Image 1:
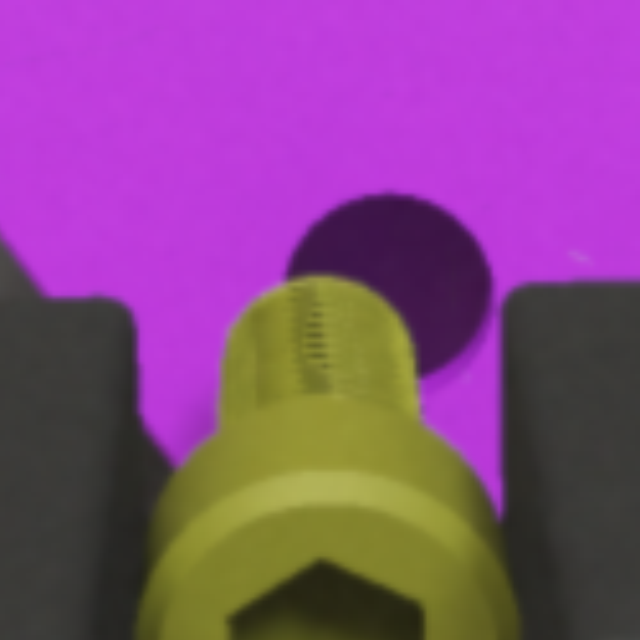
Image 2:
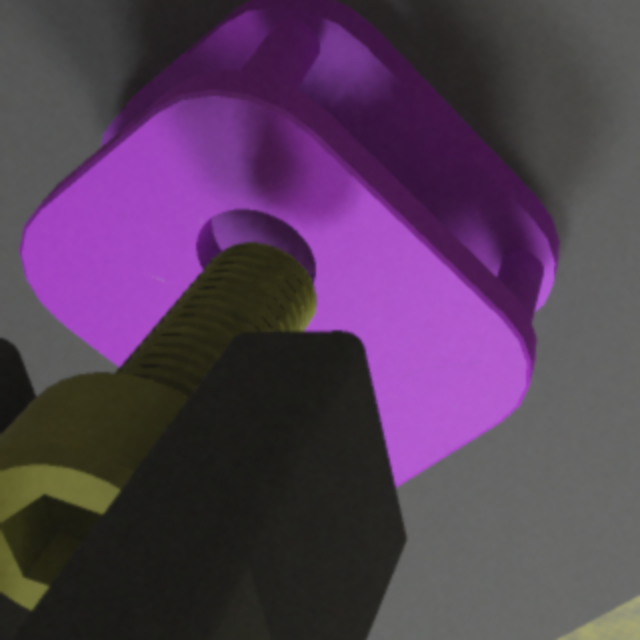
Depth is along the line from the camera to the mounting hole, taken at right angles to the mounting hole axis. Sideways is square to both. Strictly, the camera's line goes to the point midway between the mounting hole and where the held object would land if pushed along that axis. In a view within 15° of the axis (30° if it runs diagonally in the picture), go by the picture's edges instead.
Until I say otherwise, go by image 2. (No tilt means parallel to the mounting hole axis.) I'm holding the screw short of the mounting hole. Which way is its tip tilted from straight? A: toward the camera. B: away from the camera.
B
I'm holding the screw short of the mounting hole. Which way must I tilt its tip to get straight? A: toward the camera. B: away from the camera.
A
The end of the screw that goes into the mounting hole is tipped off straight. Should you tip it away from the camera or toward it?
toward
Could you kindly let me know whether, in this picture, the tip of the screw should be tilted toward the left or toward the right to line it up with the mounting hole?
The tip should be tilted toward the left.
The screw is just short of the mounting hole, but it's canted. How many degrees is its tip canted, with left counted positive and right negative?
-4°
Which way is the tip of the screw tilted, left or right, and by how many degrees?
Right, 4 degrees
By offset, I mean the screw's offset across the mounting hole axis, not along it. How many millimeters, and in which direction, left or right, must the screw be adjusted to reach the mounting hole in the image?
1.8 mm, left
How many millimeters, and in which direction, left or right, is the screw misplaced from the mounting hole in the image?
1.8 mm, right
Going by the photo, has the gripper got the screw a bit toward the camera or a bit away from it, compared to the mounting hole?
A bit toward the camera, 3.7 mm.
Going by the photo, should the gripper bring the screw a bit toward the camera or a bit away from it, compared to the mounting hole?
A bit away from the camera, 3.7 mm.
